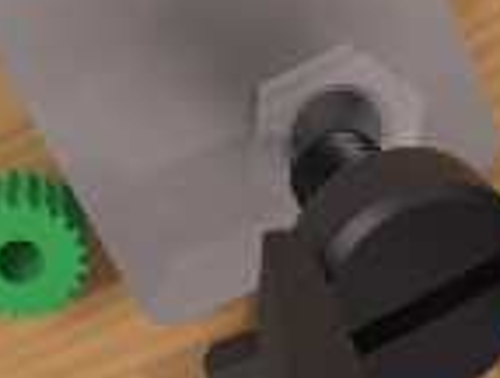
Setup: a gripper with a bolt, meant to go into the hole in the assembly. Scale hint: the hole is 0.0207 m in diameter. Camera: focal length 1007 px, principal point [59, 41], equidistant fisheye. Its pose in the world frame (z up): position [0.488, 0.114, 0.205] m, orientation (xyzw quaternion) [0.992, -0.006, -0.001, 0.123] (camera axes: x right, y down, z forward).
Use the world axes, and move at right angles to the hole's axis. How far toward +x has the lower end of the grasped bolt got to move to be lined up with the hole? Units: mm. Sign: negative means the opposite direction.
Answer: 3.9
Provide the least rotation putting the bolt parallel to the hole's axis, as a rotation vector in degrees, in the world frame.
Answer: [1, 0, 0]
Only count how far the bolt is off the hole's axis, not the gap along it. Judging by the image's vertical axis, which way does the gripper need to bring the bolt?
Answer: Up
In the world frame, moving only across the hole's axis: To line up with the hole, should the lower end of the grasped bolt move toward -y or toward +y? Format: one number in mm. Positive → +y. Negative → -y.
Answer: 2.3
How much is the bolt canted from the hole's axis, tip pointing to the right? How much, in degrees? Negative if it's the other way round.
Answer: 0.0
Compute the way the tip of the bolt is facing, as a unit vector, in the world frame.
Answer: [0.00, -0.02, -1.00]
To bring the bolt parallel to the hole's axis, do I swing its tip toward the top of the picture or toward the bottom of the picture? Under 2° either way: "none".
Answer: none
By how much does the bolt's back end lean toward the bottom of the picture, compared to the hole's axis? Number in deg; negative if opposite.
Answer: -0.9
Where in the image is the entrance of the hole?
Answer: [339, 140]
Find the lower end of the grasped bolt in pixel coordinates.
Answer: [335, 171]
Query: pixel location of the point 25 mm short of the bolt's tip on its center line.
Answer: [371, 221]
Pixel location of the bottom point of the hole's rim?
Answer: [335, 185]
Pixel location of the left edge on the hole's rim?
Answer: [292, 140]
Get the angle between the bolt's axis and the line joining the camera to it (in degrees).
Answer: 25.9
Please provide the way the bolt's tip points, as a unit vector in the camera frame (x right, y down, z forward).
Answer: [0.00, -0.23, 0.97]
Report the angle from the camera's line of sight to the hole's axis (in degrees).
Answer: 25.2
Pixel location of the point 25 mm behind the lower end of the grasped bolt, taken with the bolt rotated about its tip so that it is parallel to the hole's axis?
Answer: [371, 223]
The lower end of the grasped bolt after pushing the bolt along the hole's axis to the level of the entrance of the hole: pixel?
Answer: [320, 150]
